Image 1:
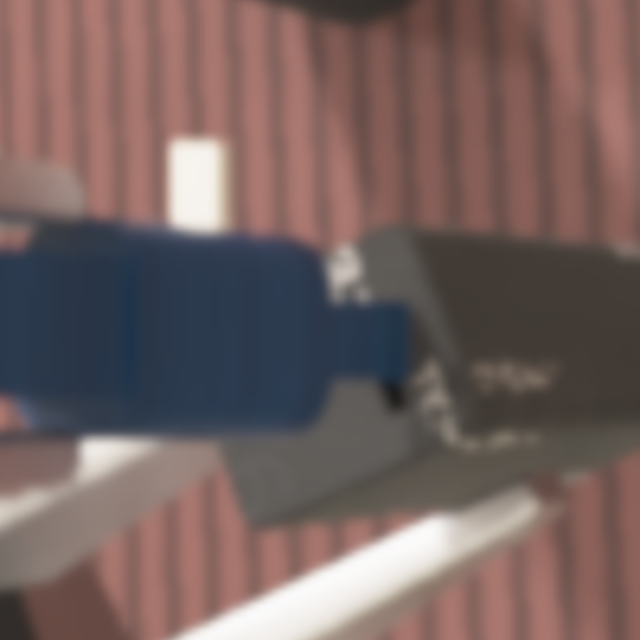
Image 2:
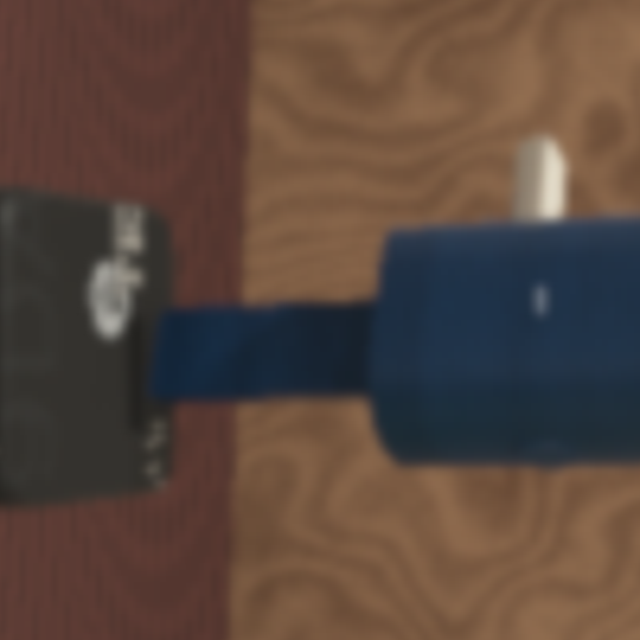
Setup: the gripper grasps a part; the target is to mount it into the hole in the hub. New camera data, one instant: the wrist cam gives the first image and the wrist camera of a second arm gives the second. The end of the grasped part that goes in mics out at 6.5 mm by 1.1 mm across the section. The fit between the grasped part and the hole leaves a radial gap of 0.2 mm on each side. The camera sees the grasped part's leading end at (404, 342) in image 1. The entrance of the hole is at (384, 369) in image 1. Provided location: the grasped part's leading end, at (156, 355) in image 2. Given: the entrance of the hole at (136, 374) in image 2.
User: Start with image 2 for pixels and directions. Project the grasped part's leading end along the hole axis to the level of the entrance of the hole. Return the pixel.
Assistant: (153, 355)

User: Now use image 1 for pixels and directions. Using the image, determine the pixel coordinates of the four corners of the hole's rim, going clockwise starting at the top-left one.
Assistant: (362, 333), (377, 326), (405, 405), (390, 413)

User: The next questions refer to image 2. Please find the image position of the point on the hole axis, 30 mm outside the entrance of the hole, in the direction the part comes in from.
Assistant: (591, 374)

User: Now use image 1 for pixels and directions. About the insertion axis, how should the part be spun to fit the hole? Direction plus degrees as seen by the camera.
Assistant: CCW 23°

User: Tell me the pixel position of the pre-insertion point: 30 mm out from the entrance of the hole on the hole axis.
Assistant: (144, 371)

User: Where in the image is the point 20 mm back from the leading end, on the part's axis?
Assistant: (247, 335)

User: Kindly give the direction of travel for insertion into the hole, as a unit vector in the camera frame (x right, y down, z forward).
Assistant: [0.42, -0.01, 0.91]

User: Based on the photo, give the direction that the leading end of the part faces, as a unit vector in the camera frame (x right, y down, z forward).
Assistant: [0.45, 0.01, 0.89]

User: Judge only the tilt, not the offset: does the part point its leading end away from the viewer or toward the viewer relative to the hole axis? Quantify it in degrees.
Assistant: 2° toward

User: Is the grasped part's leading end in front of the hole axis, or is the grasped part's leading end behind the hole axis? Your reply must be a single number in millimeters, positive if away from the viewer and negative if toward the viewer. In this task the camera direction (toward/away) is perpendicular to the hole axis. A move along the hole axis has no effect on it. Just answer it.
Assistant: -2.1

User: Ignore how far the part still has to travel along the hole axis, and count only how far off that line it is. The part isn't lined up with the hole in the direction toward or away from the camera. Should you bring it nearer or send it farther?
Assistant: Farther

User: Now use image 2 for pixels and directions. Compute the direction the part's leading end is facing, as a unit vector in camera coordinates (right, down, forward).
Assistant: [-0.93, 0.03, 0.37]

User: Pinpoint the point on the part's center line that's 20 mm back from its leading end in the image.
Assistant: (445, 345)

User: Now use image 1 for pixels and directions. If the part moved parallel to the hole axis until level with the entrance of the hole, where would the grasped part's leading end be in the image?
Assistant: (405, 342)

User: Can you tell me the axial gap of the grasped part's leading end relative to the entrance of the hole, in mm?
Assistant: 0.2

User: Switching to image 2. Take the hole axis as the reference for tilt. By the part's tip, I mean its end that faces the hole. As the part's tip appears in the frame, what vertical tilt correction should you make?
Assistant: Tip tilted up

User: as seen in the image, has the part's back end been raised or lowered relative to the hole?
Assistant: it's been raised.
